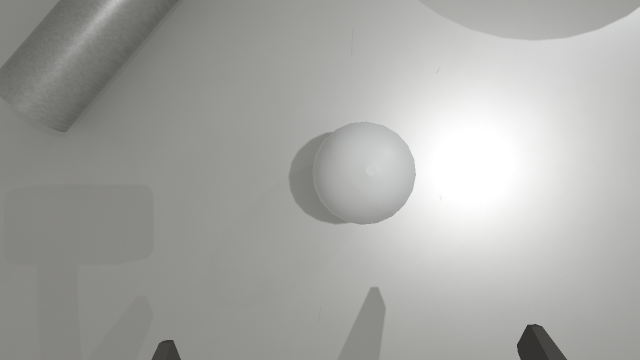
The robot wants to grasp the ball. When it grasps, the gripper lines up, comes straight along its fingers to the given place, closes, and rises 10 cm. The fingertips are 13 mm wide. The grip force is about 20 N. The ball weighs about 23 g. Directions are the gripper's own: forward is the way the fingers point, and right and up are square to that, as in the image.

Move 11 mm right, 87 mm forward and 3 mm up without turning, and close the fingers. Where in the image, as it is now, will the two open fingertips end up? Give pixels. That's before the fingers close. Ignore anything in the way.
(244, 156) and (465, 150)

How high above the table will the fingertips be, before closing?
10 mm

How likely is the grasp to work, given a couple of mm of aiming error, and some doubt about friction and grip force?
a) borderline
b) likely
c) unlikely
b

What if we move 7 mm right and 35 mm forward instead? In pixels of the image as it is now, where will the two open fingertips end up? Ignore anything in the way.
(219, 254) and (500, 244)

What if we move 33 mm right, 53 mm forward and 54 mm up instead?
(287, 83) and (606, 75)
